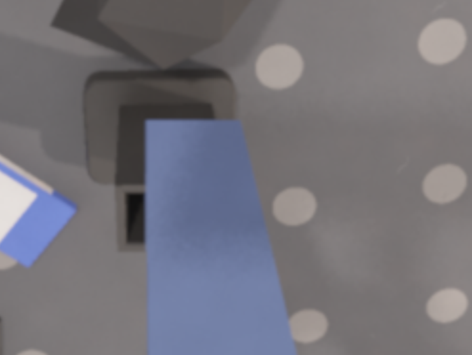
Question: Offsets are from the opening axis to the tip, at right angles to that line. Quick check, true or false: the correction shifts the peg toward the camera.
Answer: False
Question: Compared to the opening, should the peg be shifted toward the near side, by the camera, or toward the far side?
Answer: Toward the far side, 18.1 mm.
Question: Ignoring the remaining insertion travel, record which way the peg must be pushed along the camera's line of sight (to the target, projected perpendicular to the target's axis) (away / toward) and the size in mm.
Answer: Away, 18.1 mm
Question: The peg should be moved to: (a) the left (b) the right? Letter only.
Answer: a
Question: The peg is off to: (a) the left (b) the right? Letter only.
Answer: b
